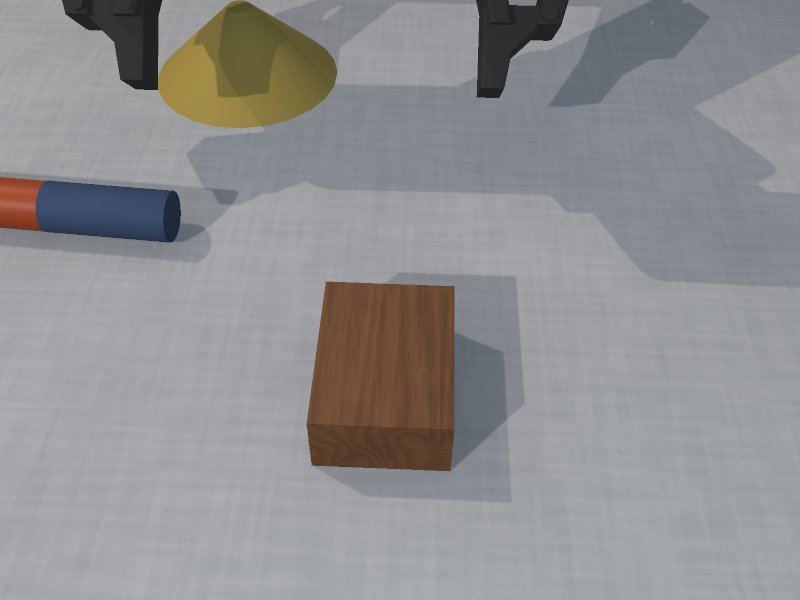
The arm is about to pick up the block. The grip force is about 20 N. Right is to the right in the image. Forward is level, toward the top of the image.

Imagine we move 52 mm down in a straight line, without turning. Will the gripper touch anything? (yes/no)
yes
